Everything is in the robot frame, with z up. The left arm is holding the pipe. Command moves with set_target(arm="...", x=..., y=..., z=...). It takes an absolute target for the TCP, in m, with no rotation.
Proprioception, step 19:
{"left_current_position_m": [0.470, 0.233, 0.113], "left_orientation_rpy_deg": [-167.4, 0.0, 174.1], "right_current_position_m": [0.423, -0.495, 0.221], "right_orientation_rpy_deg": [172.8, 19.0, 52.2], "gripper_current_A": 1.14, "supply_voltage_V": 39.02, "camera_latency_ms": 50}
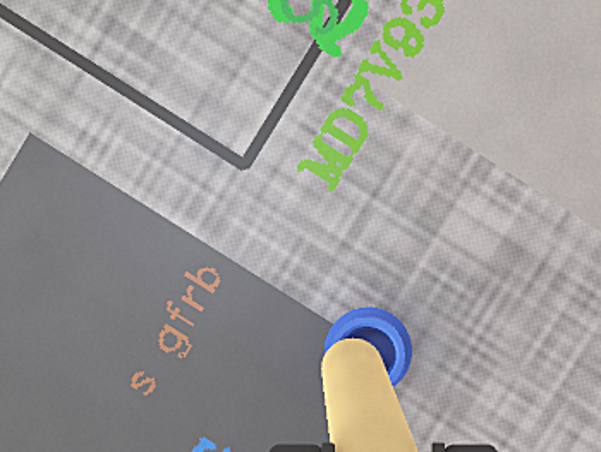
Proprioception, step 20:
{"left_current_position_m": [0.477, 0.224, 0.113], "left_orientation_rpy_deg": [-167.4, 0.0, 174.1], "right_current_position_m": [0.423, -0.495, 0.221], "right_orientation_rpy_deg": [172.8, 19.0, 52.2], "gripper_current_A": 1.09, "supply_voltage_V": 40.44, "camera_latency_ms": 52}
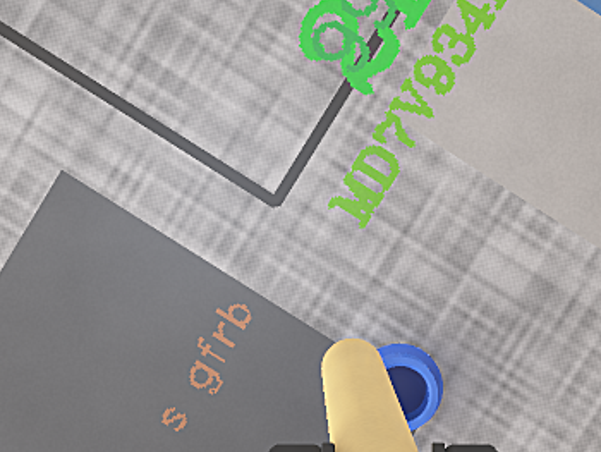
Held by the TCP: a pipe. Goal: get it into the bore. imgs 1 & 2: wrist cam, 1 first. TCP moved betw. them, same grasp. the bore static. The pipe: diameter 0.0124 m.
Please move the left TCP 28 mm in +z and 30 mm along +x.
set_target(arm="left", x=0.507, y=0.224, z=0.141)
